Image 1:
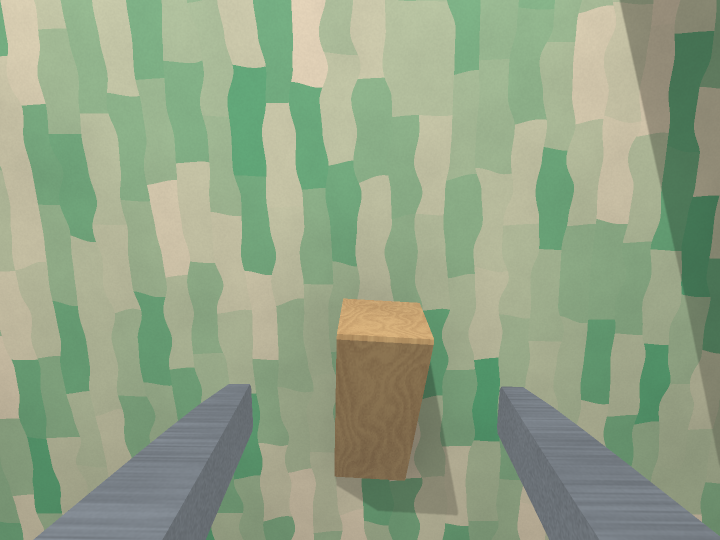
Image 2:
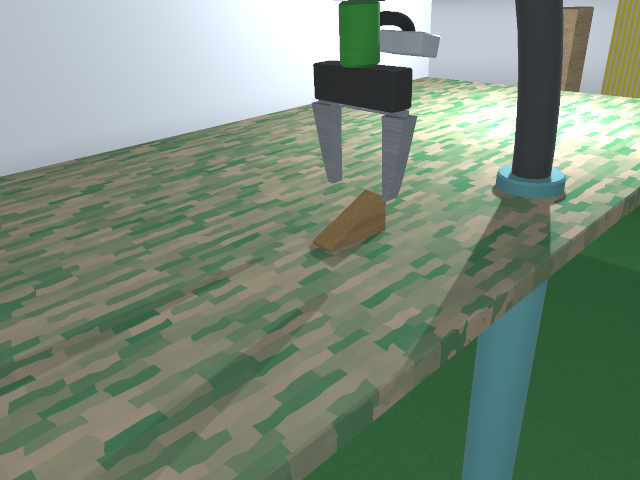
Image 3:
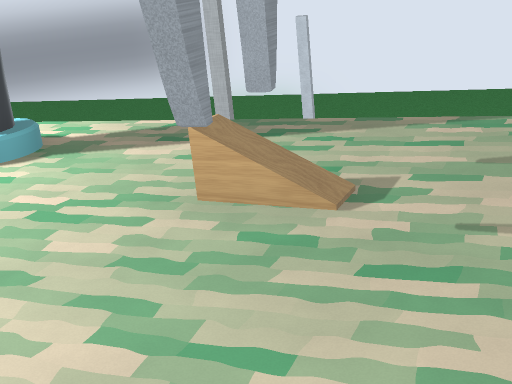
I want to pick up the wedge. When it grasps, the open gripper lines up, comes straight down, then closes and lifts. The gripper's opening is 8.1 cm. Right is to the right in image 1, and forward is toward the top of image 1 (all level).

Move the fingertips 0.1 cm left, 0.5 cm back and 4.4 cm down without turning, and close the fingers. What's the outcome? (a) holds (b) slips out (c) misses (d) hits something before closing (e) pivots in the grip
a
